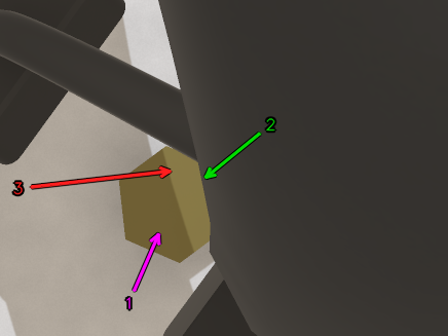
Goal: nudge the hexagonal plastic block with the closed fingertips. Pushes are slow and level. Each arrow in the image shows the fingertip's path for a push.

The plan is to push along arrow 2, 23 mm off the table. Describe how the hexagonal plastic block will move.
It slides along with almost no turn.
